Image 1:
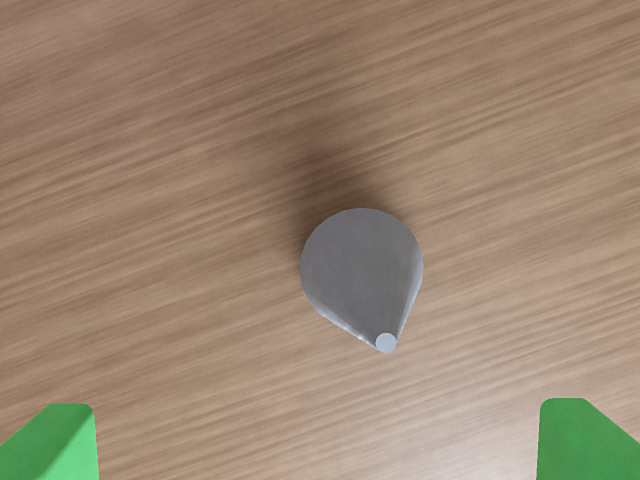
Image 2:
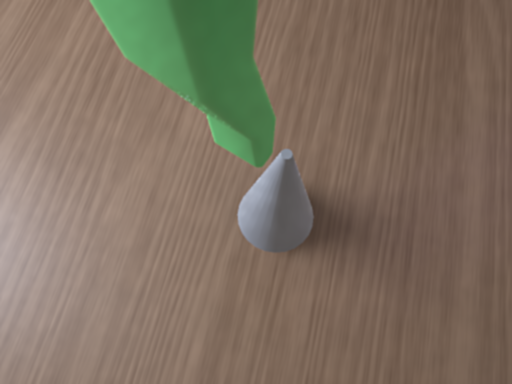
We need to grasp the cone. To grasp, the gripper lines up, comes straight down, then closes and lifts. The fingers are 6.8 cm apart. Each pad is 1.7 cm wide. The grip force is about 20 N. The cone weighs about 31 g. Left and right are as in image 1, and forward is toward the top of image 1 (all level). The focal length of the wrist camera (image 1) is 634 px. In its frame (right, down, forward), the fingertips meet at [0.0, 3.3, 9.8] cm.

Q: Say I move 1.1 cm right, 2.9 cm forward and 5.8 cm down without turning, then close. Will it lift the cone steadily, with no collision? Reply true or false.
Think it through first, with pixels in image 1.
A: Open fingertips: [221, 218] and [508, 216]
Their height above the table: 5.3 cm
Way in: clear.
Between the pads: nothing. They close 0.9 cm to the side of it.
Answer: false
